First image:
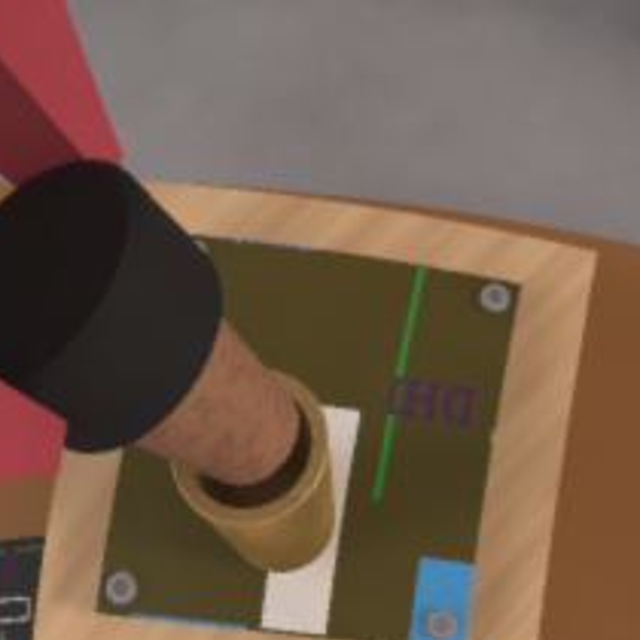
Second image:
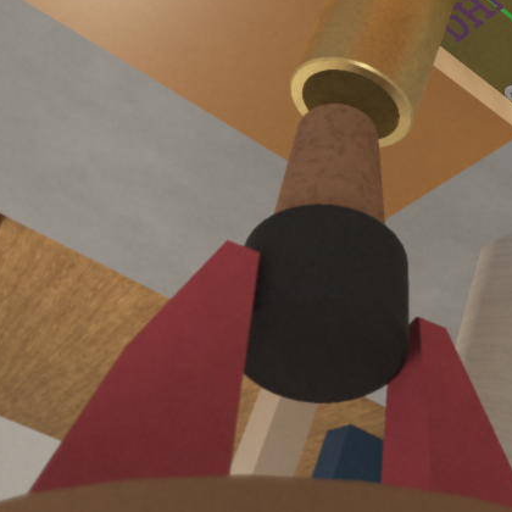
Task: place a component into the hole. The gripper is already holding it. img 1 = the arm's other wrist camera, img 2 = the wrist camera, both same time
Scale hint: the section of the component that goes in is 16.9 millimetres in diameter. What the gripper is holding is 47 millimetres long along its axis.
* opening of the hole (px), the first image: (248, 444)
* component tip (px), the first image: (249, 432)
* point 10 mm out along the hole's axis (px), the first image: (240, 426)
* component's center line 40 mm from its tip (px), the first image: (67, 301)
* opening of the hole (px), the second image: (350, 106)
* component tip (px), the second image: (337, 138)
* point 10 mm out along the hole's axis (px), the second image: (332, 151)
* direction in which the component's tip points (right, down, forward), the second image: [0.00, -0.72, 0.70]
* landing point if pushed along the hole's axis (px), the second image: (348, 109)
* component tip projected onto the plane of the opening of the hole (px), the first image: (254, 444)
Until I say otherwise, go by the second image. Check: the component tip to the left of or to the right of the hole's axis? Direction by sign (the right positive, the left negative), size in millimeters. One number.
-0.1
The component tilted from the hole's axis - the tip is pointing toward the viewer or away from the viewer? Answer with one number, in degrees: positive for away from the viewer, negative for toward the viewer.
19.4
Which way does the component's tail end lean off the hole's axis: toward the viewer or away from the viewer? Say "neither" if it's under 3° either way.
toward
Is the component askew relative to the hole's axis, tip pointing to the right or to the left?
left
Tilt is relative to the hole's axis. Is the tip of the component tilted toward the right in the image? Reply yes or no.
no
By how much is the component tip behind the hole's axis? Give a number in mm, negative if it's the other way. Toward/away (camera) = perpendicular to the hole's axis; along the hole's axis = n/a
0.8
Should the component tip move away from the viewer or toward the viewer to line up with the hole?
toward
